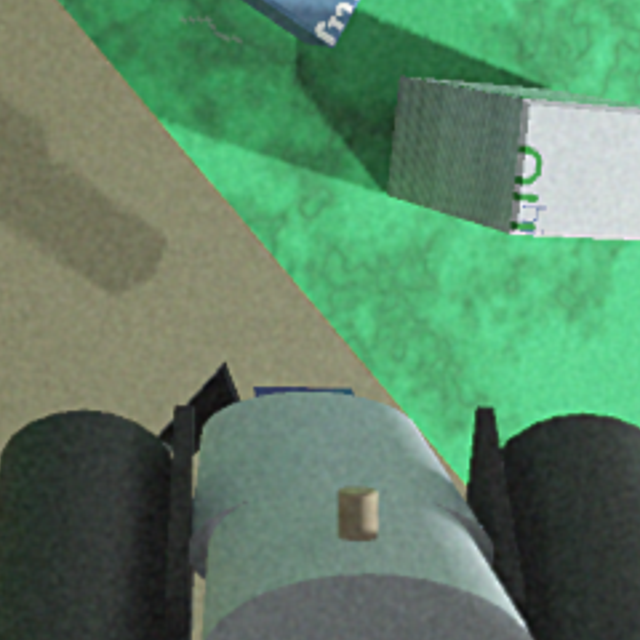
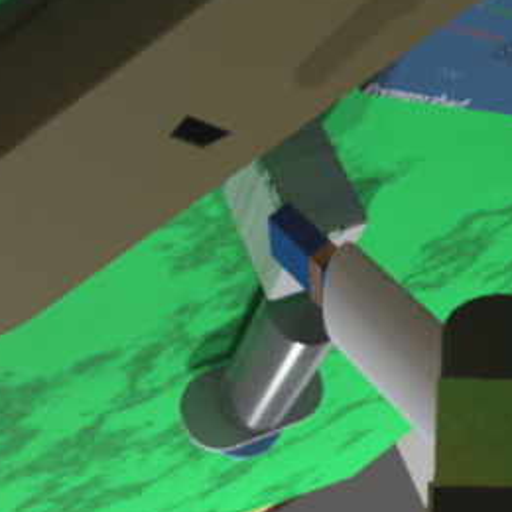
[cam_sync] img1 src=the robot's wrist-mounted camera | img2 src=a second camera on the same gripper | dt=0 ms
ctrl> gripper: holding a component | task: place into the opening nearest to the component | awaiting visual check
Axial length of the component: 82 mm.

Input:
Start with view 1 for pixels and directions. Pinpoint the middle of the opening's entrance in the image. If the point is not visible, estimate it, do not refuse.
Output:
(202, 416)
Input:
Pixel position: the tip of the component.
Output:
(302, 405)
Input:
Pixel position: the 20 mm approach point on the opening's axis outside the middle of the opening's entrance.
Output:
(288, 475)
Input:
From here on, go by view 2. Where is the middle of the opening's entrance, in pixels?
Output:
(198, 133)
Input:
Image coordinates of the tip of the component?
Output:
(279, 230)
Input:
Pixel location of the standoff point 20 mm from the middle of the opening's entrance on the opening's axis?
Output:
(246, 246)
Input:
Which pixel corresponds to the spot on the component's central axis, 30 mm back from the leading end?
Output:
(402, 351)
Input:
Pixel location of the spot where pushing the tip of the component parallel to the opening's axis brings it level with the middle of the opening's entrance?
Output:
(234, 131)
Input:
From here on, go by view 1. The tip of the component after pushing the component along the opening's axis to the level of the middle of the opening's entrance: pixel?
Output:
(222, 358)
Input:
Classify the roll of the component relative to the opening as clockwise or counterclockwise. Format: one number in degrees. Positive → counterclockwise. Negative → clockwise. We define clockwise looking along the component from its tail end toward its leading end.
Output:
-43
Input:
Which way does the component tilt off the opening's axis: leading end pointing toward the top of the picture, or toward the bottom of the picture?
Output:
down
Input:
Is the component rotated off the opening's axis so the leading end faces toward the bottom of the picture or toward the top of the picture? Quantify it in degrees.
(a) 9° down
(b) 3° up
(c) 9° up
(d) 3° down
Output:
a
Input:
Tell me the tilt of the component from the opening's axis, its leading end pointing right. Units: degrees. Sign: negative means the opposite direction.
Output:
25
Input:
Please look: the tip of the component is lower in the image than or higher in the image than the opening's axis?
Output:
higher
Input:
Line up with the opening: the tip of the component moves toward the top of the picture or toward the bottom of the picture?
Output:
down
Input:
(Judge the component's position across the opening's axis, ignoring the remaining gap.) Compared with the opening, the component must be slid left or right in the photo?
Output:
Left
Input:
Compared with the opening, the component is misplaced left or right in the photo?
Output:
Right
